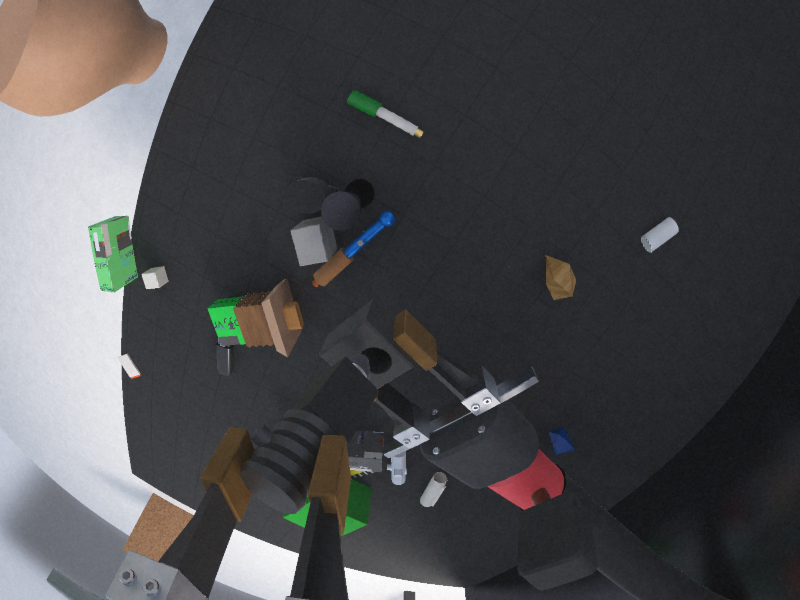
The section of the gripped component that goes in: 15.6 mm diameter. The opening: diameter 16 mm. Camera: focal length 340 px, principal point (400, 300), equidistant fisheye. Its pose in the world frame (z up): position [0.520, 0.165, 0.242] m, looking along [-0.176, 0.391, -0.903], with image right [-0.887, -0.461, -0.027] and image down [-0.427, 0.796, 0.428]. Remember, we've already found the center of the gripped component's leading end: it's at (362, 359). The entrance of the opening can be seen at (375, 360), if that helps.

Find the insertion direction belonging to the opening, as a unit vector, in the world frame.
[-0.03, -0.06, -1.00]
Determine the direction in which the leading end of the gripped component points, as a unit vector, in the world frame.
[-0.24, -0.14, -0.96]
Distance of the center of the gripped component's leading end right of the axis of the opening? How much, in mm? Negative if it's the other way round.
-6.2
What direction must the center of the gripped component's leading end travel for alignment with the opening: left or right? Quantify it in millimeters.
right, 6.2 mm
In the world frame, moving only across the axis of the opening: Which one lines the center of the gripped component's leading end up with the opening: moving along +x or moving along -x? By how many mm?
-x, 6.5 mm
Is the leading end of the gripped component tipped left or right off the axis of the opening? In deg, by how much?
right, 13.1°
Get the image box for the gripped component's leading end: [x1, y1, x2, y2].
[356, 354, 368, 365]
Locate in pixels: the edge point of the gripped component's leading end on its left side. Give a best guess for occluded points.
(356, 357)
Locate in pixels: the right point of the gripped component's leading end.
(368, 362)
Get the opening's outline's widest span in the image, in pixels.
32 px
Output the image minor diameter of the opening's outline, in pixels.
25 px
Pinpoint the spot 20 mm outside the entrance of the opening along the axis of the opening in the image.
(369, 387)
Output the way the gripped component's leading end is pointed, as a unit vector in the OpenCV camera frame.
[0.31, -0.42, 0.85]
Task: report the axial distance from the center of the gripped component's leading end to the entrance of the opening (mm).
4.2 mm
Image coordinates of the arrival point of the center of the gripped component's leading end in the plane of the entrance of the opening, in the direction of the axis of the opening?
(364, 354)
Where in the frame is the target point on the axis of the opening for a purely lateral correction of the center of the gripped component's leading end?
(374, 366)
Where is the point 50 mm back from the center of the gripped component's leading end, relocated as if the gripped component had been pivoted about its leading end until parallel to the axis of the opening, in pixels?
(340, 439)
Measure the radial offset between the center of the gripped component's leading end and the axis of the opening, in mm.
6.5 mm
